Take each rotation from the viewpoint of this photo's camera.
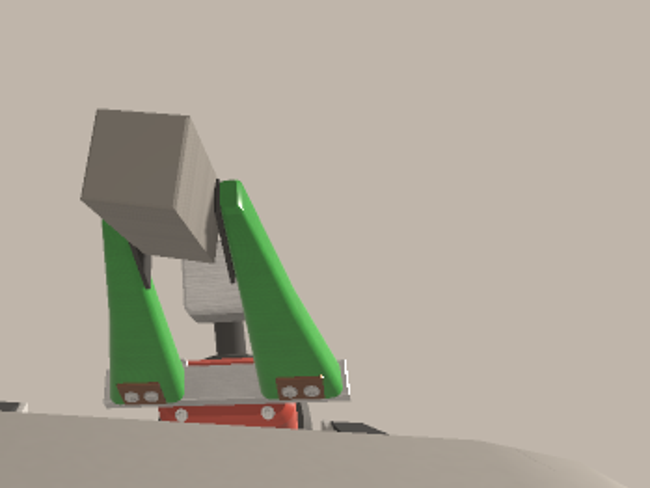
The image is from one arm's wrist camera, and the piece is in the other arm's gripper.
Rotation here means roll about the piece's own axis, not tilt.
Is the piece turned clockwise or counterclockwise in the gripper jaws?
clockwise
